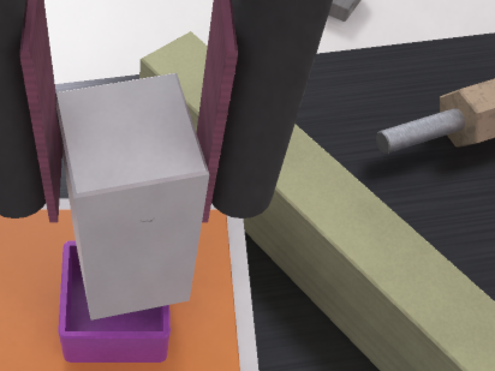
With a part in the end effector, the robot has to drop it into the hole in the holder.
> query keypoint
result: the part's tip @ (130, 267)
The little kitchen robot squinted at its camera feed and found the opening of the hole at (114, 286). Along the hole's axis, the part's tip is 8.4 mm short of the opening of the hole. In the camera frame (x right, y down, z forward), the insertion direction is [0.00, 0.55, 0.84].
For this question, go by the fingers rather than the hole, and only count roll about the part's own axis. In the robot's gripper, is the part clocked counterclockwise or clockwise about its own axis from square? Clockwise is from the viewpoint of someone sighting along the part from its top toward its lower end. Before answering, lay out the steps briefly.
Across its lower end, its midline runs from (84, 275) to (175, 258)
Square in the fingers, that would run from (83, 267) to (176, 266)
So it's rolled about 12° counterclockwise
Answer: Counterclockwise
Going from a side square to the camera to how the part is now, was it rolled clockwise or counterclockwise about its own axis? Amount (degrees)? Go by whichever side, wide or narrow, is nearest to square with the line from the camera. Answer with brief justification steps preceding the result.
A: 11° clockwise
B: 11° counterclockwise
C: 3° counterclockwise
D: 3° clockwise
Across its lower end, its midline runs from (84, 275) to (175, 258)
Square to the camera, that would run from (83, 267) to (176, 266)
So it's rolled about 11° counterclockwise
Answer: B
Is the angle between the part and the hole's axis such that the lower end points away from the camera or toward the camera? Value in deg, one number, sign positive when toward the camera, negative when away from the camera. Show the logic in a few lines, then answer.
If it were straight, the part would be seen about 28° from end-on
It's seen about 26° from end-on
Its top leans 28 - 26 = 2° toward the camera, so its lower end points away from the camera
Answer: -2
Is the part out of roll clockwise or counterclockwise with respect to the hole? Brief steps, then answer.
Across its lower end, its midline runs from (84, 275) to (175, 258)
Matched to the hole, that would run from (83, 267) to (176, 266)
So it's rolled about 12° counterclockwise
Answer: Counterclockwise
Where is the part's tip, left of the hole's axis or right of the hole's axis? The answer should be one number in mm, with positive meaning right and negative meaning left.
3.5
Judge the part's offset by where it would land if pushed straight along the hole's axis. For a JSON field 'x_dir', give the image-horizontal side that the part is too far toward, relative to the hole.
right
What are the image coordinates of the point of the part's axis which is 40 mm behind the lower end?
(128, 162)
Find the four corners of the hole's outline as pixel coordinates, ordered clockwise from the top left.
(69, 245), (161, 245), (163, 331), (64, 331)
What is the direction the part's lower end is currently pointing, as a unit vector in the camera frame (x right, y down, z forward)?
[0.01, 0.53, 0.85]
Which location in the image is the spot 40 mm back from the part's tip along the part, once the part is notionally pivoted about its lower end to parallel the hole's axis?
(130, 158)
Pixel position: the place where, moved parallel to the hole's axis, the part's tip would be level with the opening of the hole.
(130, 284)
